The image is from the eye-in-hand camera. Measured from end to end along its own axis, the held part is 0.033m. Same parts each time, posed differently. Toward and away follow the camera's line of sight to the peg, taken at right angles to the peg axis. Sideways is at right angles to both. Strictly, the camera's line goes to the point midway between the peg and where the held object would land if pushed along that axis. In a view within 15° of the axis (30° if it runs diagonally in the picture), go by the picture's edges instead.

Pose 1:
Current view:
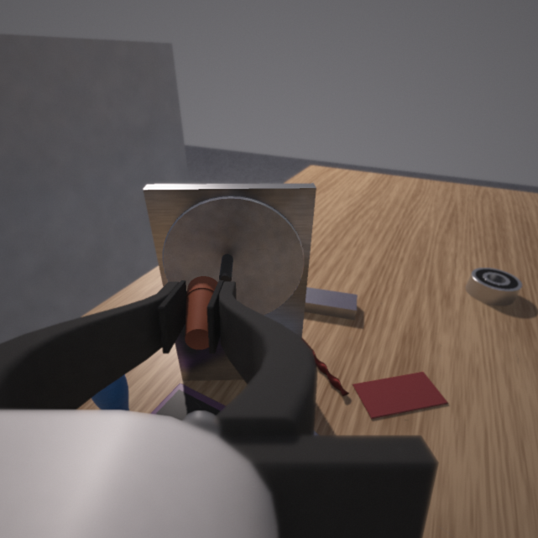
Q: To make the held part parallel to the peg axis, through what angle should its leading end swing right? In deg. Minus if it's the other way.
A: 2.7
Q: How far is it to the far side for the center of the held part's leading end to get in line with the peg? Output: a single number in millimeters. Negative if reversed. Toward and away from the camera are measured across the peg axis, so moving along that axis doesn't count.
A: -2
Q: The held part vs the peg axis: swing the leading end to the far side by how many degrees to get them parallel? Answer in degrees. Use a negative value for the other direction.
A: -1.7
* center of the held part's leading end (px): (204, 290)
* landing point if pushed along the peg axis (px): (206, 280)

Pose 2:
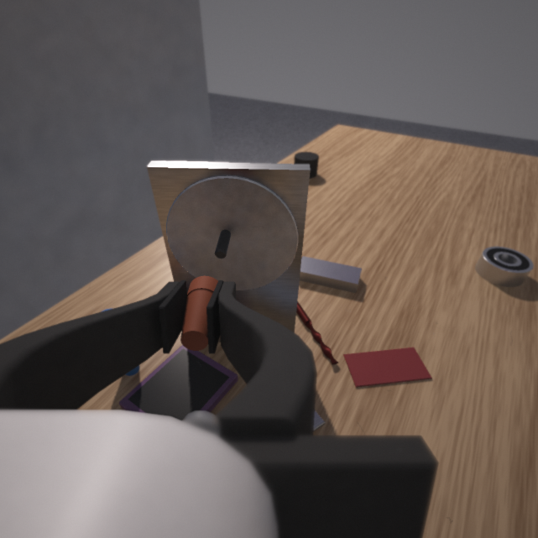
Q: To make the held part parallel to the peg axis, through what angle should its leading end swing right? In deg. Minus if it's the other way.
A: 1.5
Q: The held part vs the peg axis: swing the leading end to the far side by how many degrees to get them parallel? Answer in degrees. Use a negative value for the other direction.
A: -7.1
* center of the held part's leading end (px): (206, 289)
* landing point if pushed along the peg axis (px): (216, 254)

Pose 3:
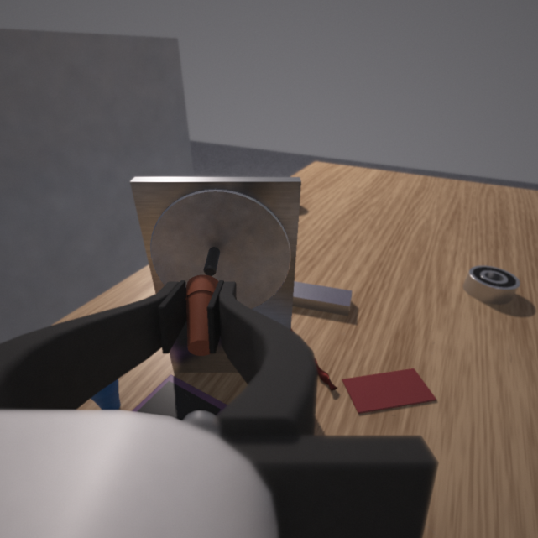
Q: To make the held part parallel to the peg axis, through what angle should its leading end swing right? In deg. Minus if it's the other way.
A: 8.1
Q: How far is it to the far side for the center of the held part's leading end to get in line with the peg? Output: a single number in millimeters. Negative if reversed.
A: -1
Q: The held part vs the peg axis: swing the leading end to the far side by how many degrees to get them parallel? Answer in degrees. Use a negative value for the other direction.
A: 8.3
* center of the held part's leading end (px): (203, 286)
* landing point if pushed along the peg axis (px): (207, 272)

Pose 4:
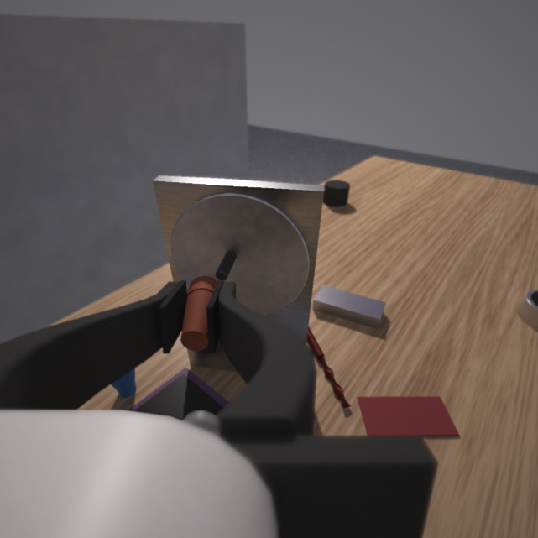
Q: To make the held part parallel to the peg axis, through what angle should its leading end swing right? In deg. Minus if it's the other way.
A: 8.3
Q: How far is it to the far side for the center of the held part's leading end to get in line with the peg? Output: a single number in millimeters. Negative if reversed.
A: -2
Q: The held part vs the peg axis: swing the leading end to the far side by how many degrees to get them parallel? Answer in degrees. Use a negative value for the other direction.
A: -6.3
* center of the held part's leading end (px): (206, 289)
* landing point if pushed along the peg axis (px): (212, 277)
